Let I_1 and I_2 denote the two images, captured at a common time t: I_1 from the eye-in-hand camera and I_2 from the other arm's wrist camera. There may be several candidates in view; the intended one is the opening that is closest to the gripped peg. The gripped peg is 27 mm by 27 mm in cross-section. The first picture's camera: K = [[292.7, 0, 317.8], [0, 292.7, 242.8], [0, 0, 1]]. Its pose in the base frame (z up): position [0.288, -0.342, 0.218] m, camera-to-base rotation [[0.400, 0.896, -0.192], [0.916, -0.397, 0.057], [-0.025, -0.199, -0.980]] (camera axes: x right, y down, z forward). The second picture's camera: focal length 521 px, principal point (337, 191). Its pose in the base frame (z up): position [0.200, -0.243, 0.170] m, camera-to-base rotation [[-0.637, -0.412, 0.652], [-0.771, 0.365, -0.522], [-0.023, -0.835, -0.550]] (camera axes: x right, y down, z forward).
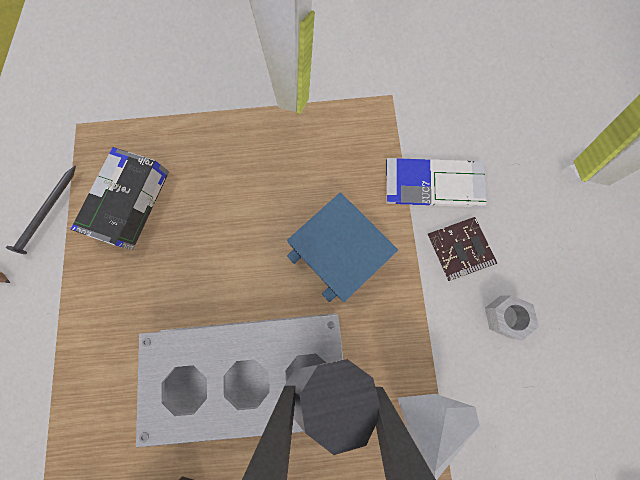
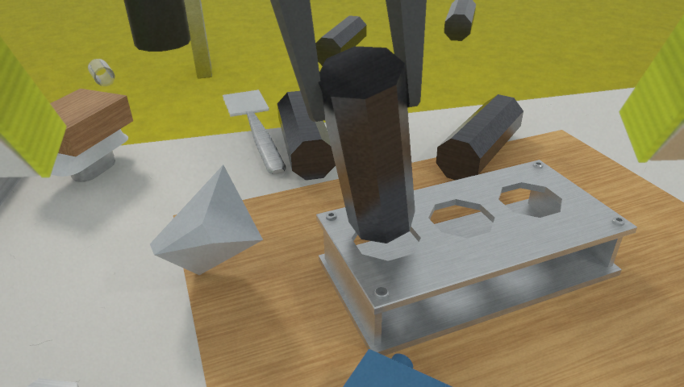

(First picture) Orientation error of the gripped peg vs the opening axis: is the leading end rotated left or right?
left

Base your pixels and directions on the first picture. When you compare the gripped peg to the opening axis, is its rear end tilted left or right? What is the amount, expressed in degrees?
12° right

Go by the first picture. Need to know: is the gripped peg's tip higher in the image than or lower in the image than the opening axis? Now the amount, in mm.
5.6 mm lower

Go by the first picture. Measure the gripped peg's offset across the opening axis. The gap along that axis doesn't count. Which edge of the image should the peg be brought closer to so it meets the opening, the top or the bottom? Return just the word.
top

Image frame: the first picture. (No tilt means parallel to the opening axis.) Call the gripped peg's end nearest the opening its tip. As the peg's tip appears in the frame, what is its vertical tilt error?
Tip tilted down
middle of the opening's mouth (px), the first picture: (308, 378)
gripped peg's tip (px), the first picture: (308, 392)
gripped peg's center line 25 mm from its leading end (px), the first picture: (315, 395)
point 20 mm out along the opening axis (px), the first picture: (306, 388)
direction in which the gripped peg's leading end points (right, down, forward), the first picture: [-0.18, 0.41, 0.90]
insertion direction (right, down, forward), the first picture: [0.02, 0.20, 0.98]
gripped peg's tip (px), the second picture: (381, 216)
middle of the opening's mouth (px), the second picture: (386, 238)
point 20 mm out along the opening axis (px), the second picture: (387, 199)
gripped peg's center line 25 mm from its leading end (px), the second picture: (375, 177)
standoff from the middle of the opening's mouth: 7.7 mm
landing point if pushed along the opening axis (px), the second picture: (381, 230)
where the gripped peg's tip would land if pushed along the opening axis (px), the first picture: (308, 388)

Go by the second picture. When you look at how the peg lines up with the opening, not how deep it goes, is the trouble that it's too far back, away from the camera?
Yes

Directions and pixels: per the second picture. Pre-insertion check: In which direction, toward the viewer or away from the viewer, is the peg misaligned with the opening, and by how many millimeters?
Away from the viewer, 5.2 mm
